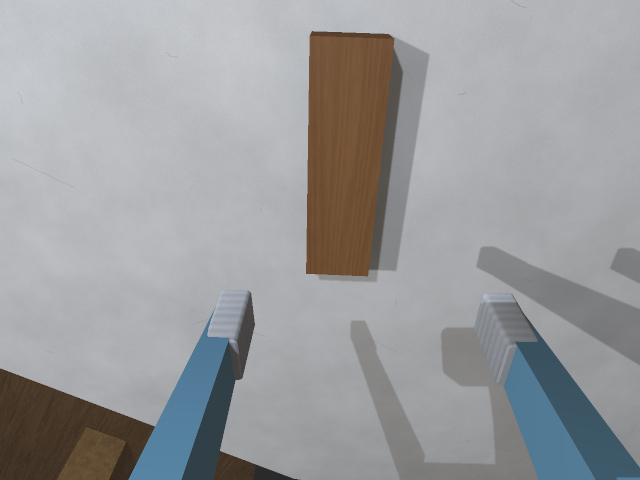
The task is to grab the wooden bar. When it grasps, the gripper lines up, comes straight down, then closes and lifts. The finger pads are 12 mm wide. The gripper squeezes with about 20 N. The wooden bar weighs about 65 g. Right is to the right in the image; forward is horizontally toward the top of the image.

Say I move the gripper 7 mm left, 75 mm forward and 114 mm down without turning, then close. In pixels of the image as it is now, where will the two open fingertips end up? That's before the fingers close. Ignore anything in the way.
(266, 7) and (418, 6)

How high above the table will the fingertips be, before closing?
15 mm

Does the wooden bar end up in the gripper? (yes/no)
no
